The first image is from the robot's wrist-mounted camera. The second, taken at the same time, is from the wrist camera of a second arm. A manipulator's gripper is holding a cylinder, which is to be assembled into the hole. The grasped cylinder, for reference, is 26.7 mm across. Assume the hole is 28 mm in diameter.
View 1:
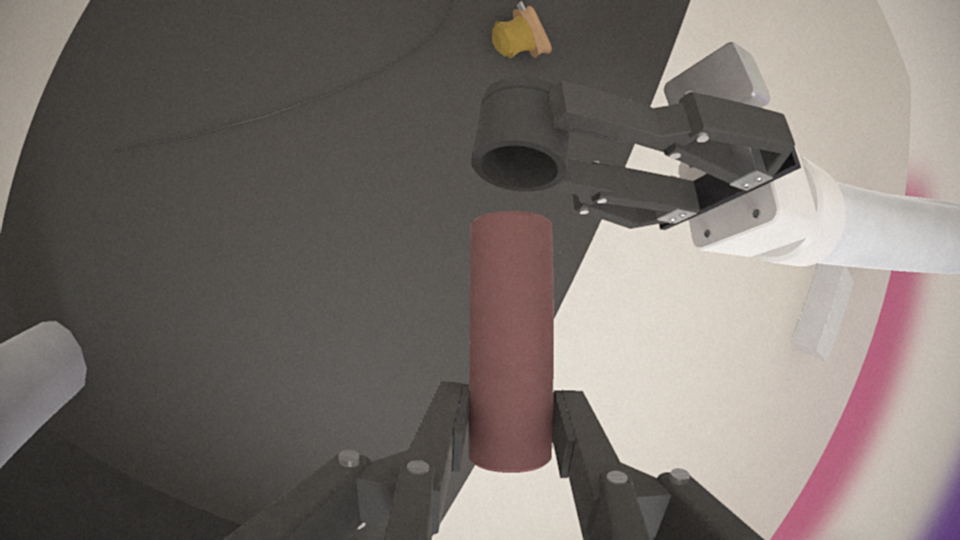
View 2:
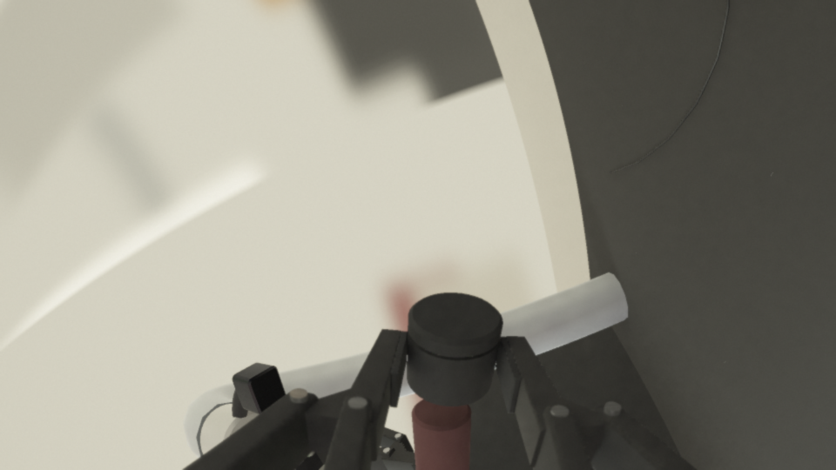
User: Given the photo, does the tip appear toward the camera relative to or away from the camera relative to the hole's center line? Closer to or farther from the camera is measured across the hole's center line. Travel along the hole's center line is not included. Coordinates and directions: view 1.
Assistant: Toward
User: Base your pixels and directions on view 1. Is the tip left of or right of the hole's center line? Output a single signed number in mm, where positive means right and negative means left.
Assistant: -1
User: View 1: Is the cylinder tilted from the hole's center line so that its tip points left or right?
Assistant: Left
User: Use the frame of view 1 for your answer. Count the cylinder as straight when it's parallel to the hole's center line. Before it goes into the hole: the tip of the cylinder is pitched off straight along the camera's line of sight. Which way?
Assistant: Toward the lens
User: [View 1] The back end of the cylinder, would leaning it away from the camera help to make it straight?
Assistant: No
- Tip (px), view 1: (511, 221)
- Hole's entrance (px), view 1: (519, 168)
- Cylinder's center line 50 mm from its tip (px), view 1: (511, 376)
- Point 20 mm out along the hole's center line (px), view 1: (513, 218)
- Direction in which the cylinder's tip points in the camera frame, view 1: [0.01, -0.99, 0.16]
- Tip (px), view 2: (441, 409)
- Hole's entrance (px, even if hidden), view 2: (449, 376)
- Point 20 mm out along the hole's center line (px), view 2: (445, 408)
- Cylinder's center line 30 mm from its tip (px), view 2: (442, 455)
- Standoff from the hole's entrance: 22 mm
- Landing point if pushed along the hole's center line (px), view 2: (445, 374)
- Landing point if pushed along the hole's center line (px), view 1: (517, 165)
